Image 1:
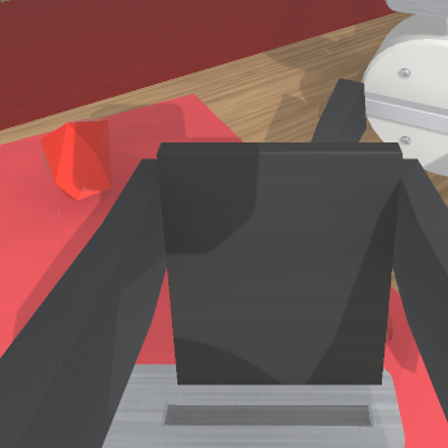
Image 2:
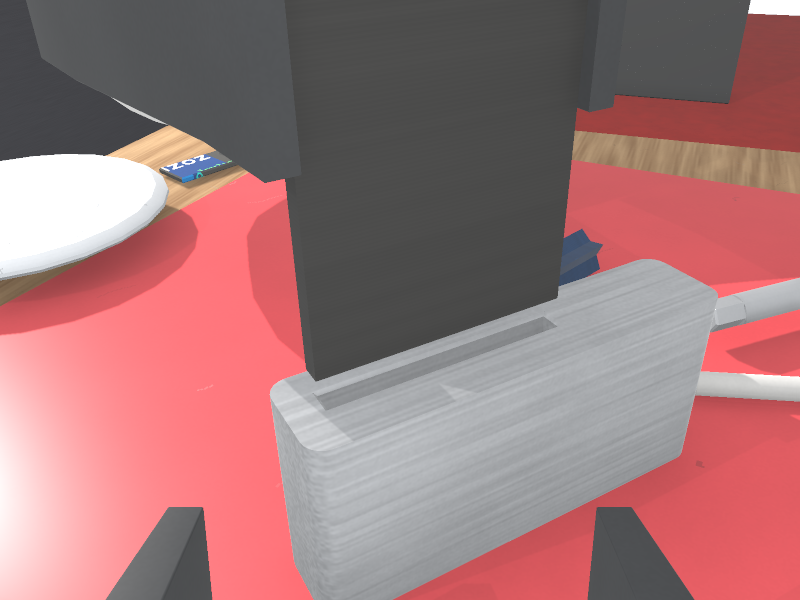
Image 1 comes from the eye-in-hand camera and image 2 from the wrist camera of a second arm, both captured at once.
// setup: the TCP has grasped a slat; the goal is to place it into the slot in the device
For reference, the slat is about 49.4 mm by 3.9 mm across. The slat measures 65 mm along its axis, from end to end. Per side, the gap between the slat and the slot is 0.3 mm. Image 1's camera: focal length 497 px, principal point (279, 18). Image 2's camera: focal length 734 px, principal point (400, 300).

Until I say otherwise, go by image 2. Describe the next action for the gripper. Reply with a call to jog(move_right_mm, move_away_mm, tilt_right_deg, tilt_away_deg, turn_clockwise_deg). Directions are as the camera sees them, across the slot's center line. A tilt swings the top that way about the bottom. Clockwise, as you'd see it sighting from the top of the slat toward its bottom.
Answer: jog(0.9, 4.0, 0, 0, 0)
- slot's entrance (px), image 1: (267, 412)
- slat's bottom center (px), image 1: (279, 377)
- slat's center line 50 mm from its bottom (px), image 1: (279, 209)
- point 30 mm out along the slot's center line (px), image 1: (266, 320)
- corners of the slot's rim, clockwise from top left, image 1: (168, 403), (367, 403), (370, 423), (164, 422)
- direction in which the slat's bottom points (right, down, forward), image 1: [0.00, 0.95, 0.32]
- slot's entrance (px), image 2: (445, 356)
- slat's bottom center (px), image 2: (440, 332)
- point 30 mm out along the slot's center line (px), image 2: (446, 207)
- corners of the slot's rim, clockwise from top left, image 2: (317, 393), (543, 313), (558, 323), (327, 407)
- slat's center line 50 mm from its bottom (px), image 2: (442, 35)
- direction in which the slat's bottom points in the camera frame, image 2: [0.02, 0.86, 0.52]
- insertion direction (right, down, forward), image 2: [0.02, 0.86, 0.52]
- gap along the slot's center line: 8.1 mm
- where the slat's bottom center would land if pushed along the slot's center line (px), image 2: (439, 369)
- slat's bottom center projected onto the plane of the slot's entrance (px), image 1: (279, 400)
